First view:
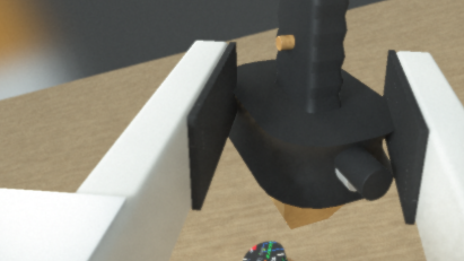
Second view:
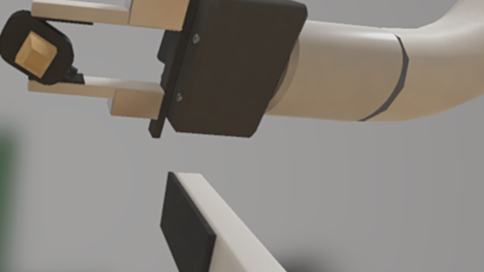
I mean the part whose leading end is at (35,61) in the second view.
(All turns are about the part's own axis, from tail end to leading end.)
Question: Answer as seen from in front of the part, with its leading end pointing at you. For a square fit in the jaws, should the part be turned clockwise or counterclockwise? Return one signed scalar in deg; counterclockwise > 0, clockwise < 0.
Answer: 28
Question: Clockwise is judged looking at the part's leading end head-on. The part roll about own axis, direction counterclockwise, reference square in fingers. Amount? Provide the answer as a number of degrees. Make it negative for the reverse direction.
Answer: -28
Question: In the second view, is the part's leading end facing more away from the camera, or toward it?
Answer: Toward
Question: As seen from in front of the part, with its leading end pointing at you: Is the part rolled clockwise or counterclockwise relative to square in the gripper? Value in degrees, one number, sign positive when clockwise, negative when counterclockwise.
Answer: 28
